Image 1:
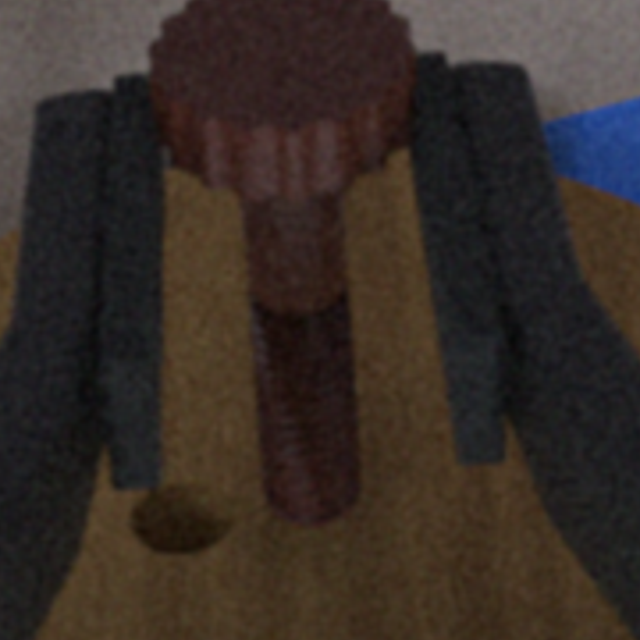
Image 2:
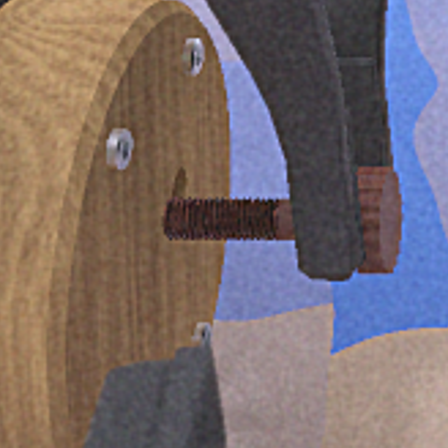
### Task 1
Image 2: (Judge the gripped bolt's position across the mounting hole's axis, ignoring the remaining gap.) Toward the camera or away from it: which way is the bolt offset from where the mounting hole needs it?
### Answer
Toward
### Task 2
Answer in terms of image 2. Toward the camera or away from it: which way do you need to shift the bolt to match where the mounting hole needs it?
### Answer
Away
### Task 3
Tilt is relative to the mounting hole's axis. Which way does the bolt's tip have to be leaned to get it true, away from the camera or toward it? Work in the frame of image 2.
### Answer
Toward
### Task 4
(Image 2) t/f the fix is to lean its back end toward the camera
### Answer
false
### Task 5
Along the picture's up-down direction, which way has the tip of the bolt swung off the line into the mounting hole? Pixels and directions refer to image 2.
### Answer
Downward
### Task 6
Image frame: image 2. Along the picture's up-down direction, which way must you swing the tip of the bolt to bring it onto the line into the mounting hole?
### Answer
Upward
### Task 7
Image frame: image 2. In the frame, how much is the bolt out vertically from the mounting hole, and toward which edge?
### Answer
4.0 mm, toward the bottom edge
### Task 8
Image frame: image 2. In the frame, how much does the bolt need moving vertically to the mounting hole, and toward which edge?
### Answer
4.0 mm, toward the top edge
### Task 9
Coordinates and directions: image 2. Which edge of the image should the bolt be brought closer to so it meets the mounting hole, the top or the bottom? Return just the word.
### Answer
top
